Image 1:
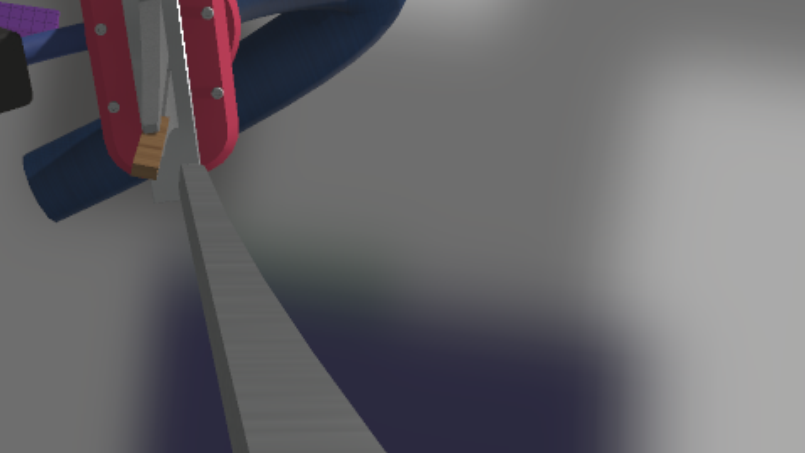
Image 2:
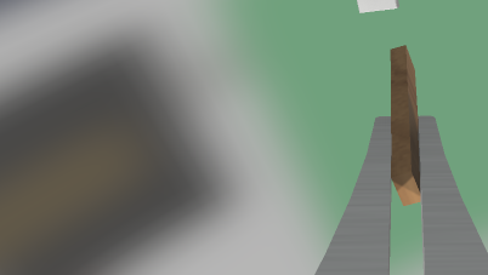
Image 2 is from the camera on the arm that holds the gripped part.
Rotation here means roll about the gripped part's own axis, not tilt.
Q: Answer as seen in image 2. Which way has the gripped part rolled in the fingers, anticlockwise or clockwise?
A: Anticlockwise
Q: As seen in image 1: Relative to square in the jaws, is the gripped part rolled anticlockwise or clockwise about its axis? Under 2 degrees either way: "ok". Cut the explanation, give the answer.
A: Clockwise
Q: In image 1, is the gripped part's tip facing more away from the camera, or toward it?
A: Toward
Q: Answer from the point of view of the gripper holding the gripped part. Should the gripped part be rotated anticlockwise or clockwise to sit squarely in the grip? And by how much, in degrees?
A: Clockwise, 17 degrees
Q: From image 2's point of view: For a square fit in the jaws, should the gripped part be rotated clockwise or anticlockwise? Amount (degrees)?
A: Clockwise, 17 degrees
